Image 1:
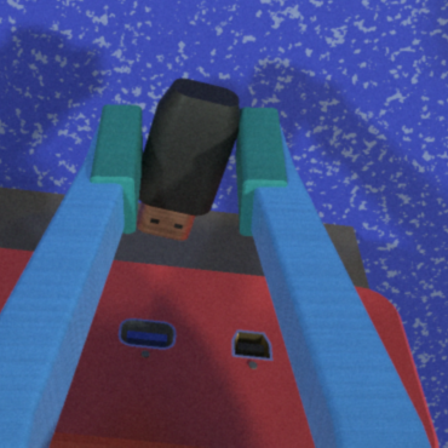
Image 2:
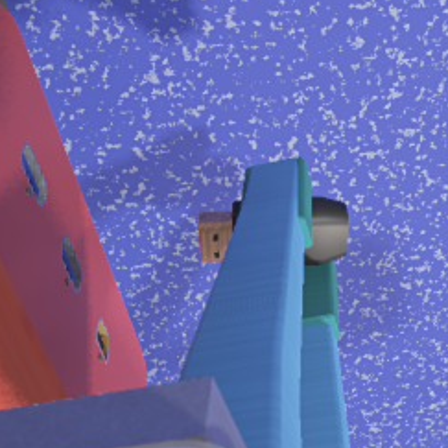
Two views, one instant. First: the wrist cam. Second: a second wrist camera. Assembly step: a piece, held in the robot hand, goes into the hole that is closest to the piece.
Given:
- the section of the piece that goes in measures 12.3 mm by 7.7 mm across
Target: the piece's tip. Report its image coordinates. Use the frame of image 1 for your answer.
[162, 226]
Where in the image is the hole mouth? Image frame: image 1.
[147, 333]
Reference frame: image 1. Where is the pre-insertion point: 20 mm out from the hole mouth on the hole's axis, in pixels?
[155, 269]
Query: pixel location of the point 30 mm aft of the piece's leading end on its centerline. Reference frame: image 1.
[198, 116]
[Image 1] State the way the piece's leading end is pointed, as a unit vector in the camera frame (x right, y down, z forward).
[-0.27, 0.85, 0.46]
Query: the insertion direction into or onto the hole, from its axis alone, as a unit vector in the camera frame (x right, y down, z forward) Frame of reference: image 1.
[-0.12, 0.88, 0.46]
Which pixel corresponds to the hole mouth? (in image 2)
[71, 263]
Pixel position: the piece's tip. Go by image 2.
[199, 237]
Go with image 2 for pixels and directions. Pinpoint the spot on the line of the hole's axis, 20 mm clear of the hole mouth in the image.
[152, 248]
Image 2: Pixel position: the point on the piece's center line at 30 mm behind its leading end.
[321, 230]
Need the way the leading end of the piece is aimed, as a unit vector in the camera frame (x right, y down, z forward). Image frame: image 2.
[-0.99, 0.05, -0.09]
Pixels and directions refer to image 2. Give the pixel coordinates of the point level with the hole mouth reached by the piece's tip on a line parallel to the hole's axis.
[72, 261]
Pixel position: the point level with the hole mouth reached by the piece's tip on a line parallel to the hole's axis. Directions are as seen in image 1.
[149, 330]
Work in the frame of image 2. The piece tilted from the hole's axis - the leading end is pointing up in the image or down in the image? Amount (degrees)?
up, 7.5 deg
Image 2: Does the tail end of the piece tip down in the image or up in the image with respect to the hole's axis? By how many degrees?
down, 7.5 deg
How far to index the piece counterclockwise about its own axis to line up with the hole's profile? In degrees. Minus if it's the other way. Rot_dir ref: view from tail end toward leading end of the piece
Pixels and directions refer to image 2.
-1.8
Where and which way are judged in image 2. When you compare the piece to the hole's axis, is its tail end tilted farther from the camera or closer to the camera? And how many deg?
farther, 4.7 deg
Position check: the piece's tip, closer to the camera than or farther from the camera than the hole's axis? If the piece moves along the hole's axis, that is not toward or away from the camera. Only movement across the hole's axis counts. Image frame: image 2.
farther
